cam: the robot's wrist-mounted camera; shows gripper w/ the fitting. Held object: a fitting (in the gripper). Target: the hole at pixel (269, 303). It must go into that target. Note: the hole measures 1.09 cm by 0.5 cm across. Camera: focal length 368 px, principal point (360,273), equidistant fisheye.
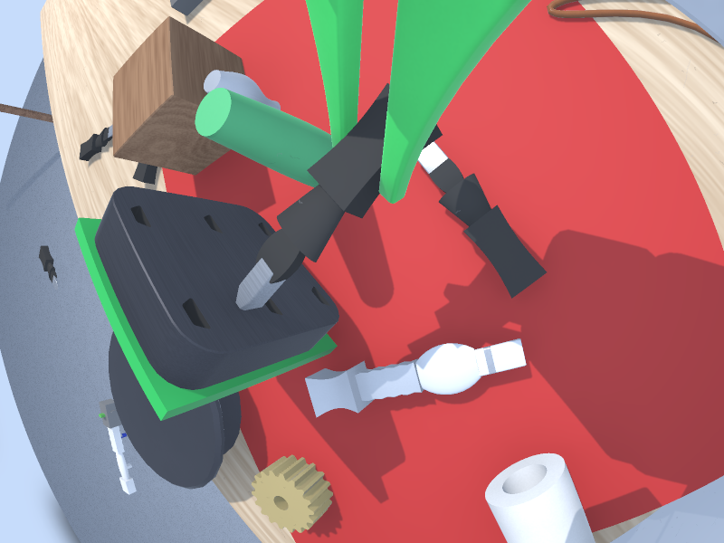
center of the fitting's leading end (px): (239,305)
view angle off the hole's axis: 59 deg
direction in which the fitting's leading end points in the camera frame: [-0.67, 0.68, 0.28]
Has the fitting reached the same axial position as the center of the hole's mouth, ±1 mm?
yes
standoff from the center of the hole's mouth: 0.2 mm
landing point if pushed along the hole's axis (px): (239,305)
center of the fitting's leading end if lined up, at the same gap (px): (270,303)
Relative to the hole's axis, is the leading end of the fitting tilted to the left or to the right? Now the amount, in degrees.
left, 2 deg
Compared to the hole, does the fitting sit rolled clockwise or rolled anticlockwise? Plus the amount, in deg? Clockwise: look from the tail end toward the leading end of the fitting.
clockwise, 2 deg
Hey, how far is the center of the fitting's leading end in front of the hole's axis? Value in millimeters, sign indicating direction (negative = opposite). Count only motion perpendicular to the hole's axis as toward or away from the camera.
+12.5
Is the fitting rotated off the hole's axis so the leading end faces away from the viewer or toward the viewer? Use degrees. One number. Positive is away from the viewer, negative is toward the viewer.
-1
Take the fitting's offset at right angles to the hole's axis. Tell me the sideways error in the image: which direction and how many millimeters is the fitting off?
Left, 7.2 mm
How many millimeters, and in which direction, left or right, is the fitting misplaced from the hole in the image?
7.2 mm, left
